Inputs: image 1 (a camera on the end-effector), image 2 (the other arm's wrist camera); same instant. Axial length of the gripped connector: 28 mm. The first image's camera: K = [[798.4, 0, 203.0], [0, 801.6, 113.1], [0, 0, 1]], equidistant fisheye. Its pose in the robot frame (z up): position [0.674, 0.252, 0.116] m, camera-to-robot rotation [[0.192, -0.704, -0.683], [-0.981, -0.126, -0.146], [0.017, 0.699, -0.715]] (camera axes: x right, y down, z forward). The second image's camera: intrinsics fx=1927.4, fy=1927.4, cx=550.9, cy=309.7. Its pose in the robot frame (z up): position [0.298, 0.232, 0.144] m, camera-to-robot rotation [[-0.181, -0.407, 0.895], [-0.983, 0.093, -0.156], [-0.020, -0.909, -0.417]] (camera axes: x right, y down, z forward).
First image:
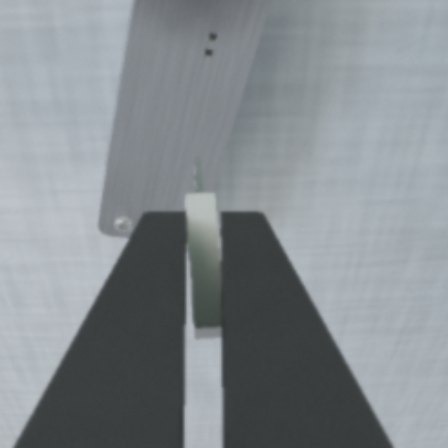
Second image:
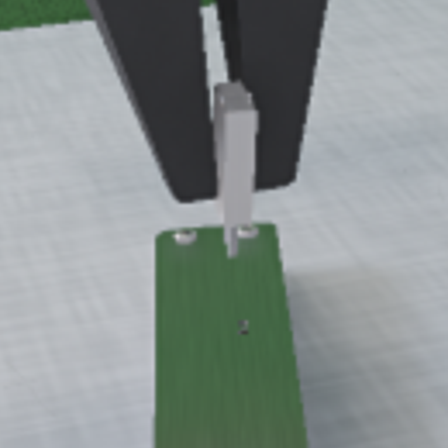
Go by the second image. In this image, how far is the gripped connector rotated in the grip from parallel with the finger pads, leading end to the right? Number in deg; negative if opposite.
-4
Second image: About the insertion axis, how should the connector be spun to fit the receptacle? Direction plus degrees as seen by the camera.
CW 11°
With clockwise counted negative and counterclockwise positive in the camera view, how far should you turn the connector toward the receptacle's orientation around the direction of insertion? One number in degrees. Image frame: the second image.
-11°
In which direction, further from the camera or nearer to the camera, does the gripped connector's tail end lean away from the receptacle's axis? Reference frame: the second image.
Nearer
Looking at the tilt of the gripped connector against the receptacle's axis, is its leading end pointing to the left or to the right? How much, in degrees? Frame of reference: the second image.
Left, 6 deg
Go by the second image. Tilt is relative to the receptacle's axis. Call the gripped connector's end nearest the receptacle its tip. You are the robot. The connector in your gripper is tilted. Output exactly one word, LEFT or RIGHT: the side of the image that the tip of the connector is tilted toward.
LEFT
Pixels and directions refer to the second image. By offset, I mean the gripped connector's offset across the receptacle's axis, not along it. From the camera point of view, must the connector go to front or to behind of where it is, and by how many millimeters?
To behind, 9.6 mm
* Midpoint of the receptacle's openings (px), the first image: [211, 45]
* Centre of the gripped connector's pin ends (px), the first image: [197, 162]
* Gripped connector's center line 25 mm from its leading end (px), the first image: [207, 312]
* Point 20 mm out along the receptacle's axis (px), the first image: [214, 129]
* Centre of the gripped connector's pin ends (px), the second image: [230, 247]
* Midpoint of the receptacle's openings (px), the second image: [242, 327]
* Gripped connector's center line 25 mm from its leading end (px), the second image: [234, 114]
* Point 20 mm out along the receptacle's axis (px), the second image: [232, 214]
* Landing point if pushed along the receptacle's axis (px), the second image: [240, 353]
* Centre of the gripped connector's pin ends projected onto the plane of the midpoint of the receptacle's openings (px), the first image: [196, 86]
